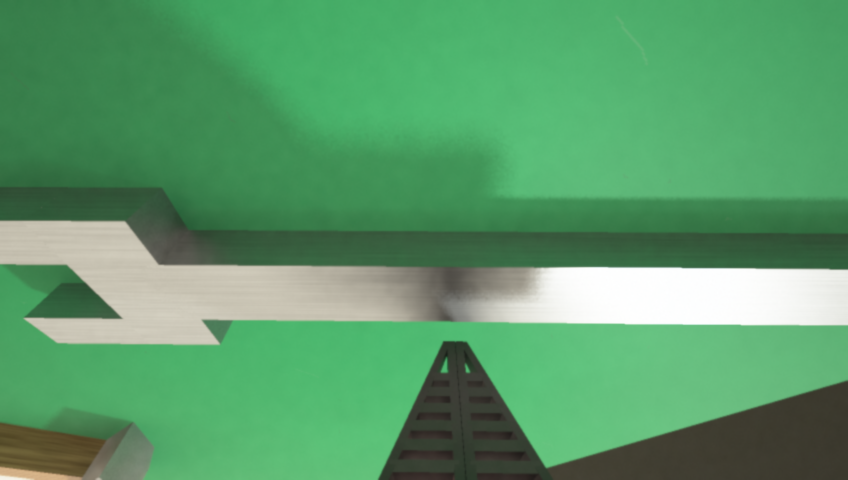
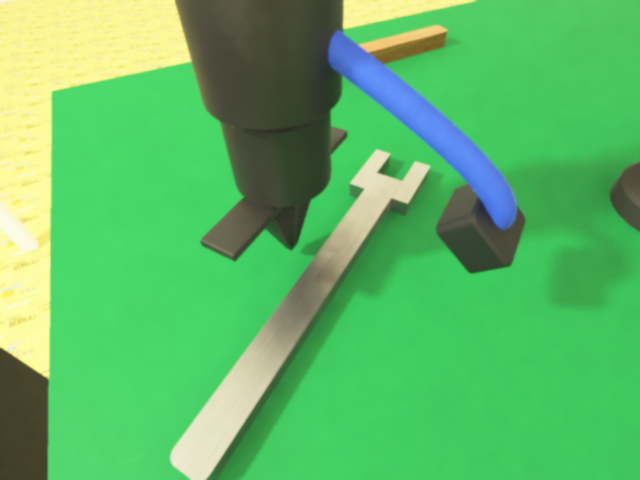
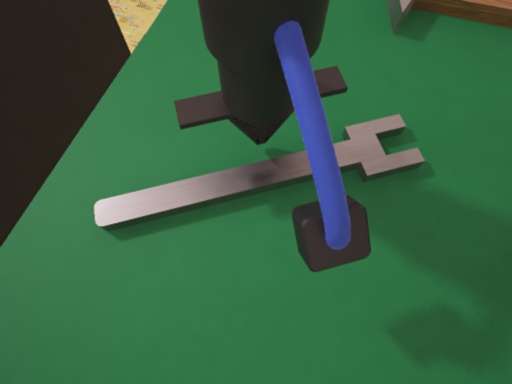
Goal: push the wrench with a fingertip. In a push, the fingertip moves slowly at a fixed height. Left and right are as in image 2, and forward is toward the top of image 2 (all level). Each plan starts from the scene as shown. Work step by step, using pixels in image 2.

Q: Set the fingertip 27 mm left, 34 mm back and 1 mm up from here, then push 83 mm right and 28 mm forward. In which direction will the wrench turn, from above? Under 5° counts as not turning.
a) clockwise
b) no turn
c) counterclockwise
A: Center of mass: (334, 260)
Path: (251, 282) to (366, 250)
The line of the push goes through the center of mass.
That leaves almost no lever to turn it.
Answer: b

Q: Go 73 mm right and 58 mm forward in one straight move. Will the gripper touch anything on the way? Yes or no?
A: Path of the gripper's tip: (292, 246) to (380, 192)
Height above the table: 8 mm to 8 mm
After 55 mm, a finger hits the wrench at (353, 205).
Answer: Yes

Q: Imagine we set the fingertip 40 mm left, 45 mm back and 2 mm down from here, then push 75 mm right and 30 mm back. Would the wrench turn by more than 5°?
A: Center of mass: (334, 260)
Path: (231, 298) to (342, 337)
Looking along the push, its line passes 55 mm right of the center of mass.
Pushing on the right turns it counterclockwise.
Answer: Yes

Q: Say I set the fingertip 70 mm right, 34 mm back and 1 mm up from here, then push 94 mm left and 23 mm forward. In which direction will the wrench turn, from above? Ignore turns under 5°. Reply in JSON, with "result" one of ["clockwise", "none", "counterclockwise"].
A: Center of mass: (334, 260)
Path: (389, 280) to (259, 257)
Looking along the push, its line passes 10 mm left of the center of mass.
Pushing on the left turns it clockwise.
Answer: {"result": "clockwise"}

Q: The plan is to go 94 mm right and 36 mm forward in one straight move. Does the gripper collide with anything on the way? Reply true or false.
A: Path of the gripper's tip: (292, 246) to (408, 210)
Height above the table: 8 mm to 8 mm
After 33 mm, a finger hits the wrench at (338, 225).
Answer: true

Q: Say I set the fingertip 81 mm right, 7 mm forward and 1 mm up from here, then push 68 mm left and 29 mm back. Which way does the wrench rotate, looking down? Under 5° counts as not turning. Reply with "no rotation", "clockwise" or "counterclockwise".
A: Center of mass: (334, 260)
Path: (397, 235) to (308, 267)
The line of the push goes through the center of mass.
That leaves almost no lever to turn it.
Answer: no rotation
